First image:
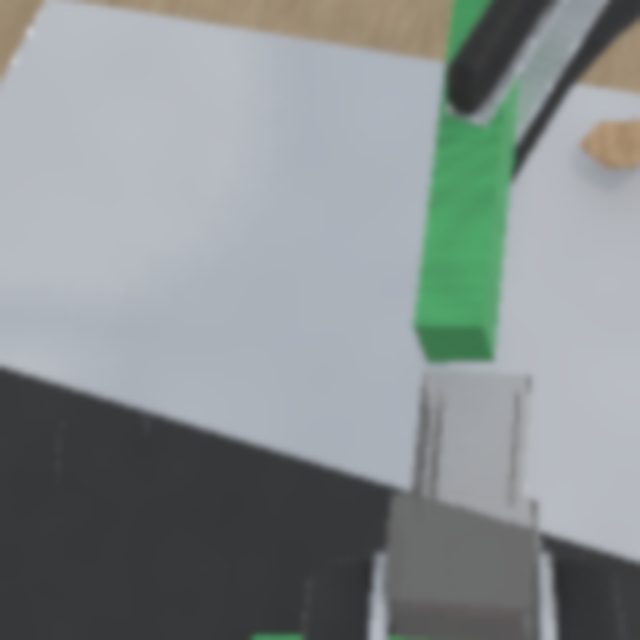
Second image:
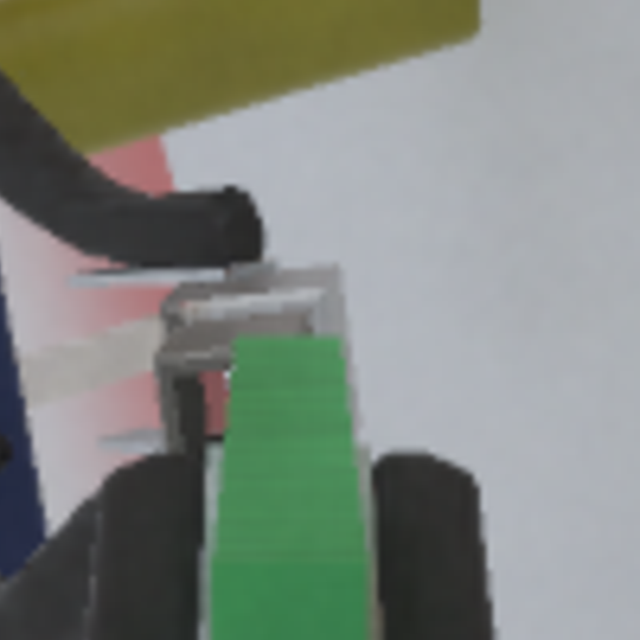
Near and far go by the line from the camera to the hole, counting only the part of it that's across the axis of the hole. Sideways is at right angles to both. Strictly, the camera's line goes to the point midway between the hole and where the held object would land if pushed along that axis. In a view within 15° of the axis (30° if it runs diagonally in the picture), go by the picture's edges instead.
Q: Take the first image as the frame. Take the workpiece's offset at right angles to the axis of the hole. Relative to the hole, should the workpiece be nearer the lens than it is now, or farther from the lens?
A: Nearer
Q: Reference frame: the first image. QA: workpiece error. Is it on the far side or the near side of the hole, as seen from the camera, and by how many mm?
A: Far side, 6.0 mm
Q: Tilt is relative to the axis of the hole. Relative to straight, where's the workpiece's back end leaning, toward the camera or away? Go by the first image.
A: It's leaning away from the camera.
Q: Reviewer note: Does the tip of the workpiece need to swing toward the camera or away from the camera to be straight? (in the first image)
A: The tip needs to swing 6.9° away from the camera.
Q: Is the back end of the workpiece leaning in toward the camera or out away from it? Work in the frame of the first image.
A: away
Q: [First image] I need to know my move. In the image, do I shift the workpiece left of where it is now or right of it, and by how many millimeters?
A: Right of it, 3.0 mm
